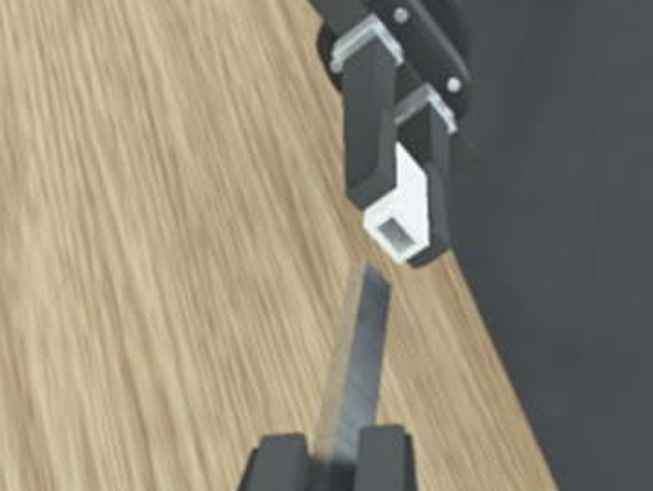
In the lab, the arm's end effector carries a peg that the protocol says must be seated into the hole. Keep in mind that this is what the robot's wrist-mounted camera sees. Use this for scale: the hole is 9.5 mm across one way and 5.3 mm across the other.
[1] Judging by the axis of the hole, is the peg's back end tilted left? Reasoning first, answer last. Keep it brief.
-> Tip at (370, 277)
50 mm back along its center line: (344, 442)
If it were straight, that would be at (356, 435)
The difference has a component of 11.4 px left
At about 6.05 px/mm, that's 11.4 / 6.05 = 1.9 mm
Its back end leans asin(1.9 / 50) = 2° that way, so its tip points right
=> yes
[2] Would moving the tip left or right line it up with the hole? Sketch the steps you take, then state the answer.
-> Tip at (370, 277), hole at (396, 235)
Gap along the axis ≈ 16.1 mm
Pushed straight in, it lands at (374, 242)
Its miss has a component of 21.6 px left
Scale that way ≈ 4.1 px/mm
Offset = 21.6 / 4.1 = 5.3 mm
=> right
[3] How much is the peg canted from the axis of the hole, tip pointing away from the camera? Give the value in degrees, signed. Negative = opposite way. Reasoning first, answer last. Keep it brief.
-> Tip at (370, 277)
50 mm back along its center line: (344, 442)
If it were straight, that would be at (356, 435)
The difference has a component of 7.2 px farther from the camera
At about 4.48 px/mm, that's 7.2 / 4.48 = 1.6 mm
Its back end leans asin(1.6 / 50) = 2° that way, so its tip points closer to the camera
=> -2
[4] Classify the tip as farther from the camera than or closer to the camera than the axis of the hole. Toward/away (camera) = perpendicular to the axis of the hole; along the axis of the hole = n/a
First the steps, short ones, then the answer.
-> Tip at (370, 277), hole at (396, 235)
Gap along the axis ≈ 16.1 mm
Pushed straight in, it lands at (374, 242)
Its miss has a component of 8.6 px farther from the camera
Scale that way ≈ 3.58 px/mm
Offset = 8.6 / 3.58 = 2.4 mm
=> farther
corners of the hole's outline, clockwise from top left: (375, 227), (392, 216), (416, 243), (399, 254)
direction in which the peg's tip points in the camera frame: [-0.01, -0.51, 0.86]
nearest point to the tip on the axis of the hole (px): (394, 269)
